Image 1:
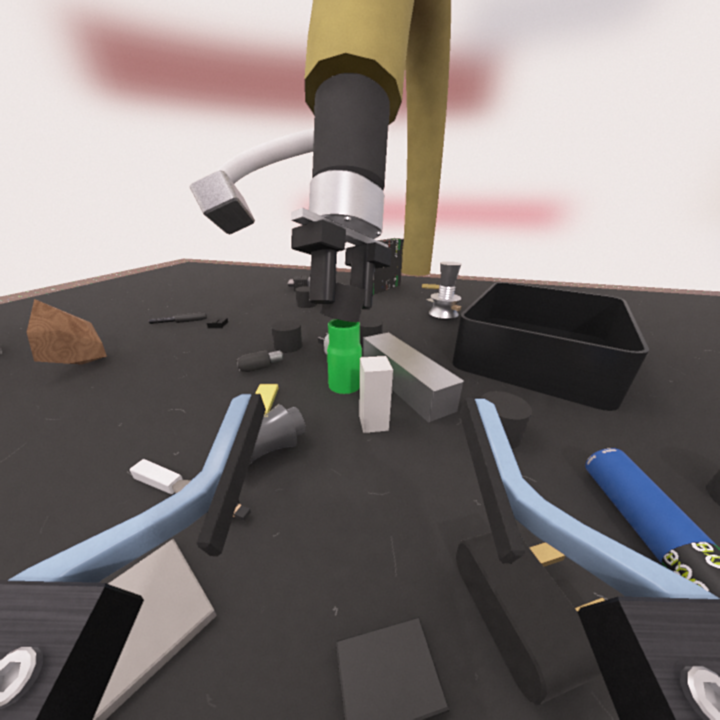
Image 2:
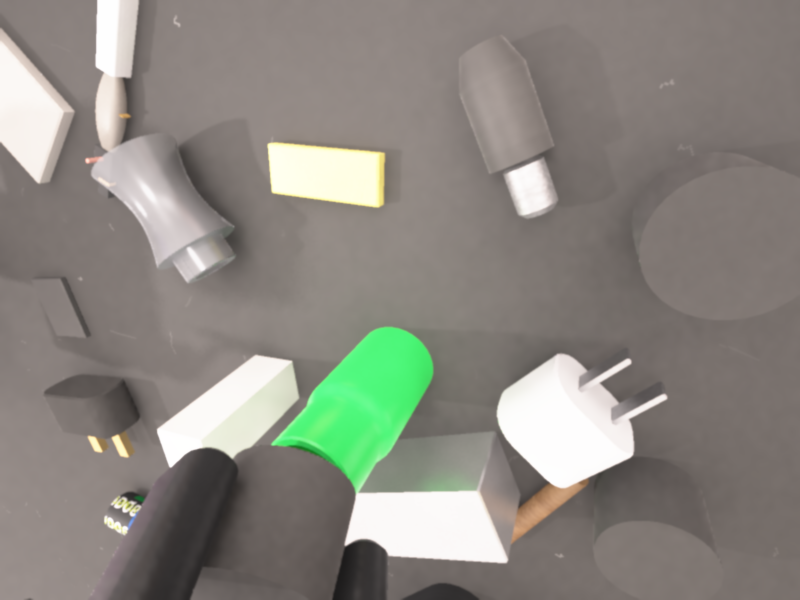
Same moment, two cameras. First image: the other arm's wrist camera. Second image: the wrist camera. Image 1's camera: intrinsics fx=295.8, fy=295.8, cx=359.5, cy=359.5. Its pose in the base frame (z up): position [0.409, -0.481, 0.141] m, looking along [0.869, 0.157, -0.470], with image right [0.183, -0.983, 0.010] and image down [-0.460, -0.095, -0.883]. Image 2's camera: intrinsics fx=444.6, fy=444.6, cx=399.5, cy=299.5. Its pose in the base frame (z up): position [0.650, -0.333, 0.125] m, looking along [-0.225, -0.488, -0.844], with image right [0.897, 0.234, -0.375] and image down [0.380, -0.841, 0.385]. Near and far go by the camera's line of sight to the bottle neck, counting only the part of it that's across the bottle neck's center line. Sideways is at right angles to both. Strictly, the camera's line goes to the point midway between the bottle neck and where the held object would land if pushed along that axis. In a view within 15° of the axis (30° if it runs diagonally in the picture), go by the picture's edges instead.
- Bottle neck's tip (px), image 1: (343, 322)
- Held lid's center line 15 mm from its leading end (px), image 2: (269, 548)
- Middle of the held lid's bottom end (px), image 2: (293, 482)
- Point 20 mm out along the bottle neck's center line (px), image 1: (343, 297)
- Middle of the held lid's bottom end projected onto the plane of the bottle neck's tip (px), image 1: (339, 323)
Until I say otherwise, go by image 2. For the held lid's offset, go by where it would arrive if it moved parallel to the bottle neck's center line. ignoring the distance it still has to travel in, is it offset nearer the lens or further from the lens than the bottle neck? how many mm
nearer the lens, 2.5 mm
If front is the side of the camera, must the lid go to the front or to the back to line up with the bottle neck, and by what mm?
To the back, 2.5 mm.
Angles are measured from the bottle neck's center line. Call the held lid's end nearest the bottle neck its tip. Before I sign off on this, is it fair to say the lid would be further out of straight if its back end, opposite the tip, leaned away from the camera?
Yes
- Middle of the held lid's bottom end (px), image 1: (339, 317)
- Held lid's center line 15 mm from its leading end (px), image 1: (343, 298)
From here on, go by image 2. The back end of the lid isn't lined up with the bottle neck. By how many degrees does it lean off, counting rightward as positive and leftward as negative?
+18°
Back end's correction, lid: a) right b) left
b
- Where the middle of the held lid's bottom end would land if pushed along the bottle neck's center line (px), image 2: (305, 468)
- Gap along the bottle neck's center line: 0.49 cm
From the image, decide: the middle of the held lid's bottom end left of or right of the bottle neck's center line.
Left
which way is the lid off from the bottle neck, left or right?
left
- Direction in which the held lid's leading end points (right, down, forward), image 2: [0.16, -0.61, 0.78]
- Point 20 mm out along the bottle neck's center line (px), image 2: (255, 546)
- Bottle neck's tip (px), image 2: (307, 478)
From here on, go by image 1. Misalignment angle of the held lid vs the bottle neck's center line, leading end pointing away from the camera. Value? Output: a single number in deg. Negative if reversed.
-13
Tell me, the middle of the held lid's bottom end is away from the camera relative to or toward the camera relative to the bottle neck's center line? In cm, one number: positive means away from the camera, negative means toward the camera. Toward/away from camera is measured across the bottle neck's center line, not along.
-0.05
